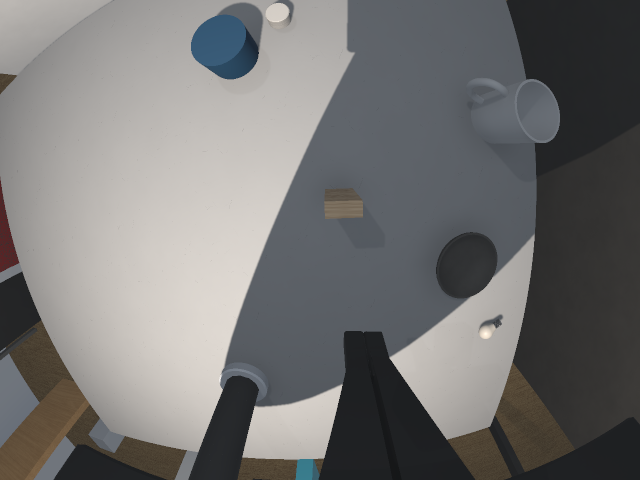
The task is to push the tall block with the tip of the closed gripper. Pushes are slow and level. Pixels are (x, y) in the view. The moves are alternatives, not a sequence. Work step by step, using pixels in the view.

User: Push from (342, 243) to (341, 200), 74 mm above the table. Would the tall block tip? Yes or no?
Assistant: Center of mass: (341, 200)
The push is 74 mm up, and the edge of the base is 8 mm past the center of mass.
Tipping takes table friction over about 0.1, and most tables have more.
Answer: Yes

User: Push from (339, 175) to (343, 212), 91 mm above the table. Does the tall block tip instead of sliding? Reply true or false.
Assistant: Center of mass: (341, 200)
The push is 91 mm up, and the edge of the base is 8 mm past the center of mass.
Tipping takes table friction over about 0.1, and most tables have more.
Answer: true
